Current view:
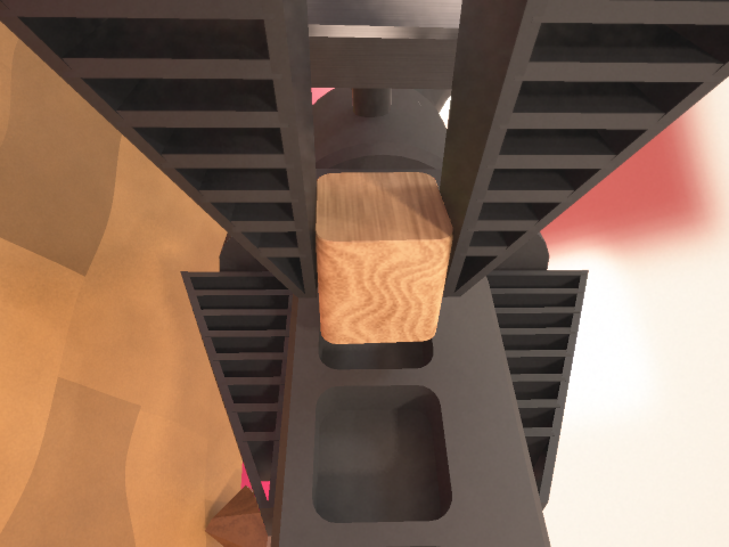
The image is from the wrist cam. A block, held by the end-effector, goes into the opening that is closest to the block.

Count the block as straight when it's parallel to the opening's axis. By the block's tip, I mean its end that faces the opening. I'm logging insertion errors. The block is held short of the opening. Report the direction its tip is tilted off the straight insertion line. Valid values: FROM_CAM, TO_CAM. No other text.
TO_CAM
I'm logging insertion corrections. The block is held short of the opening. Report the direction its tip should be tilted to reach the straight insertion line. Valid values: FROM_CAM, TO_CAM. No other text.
FROM_CAM
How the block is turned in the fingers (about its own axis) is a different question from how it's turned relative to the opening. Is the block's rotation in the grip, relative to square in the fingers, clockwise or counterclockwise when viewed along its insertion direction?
Counterclockwise
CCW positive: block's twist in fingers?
+2°
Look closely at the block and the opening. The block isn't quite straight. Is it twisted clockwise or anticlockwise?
anticlockwise
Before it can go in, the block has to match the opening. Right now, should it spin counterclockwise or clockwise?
clockwise
